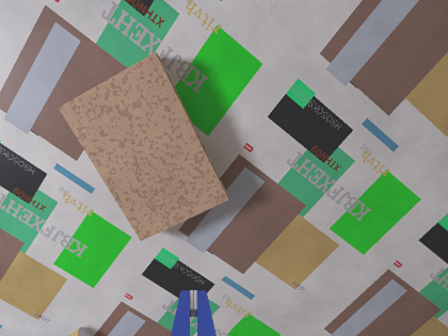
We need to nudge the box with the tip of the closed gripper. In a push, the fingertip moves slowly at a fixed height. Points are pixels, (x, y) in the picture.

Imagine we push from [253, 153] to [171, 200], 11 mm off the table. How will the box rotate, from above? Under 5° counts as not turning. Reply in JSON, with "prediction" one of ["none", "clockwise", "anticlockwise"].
{"prediction": "clockwise"}
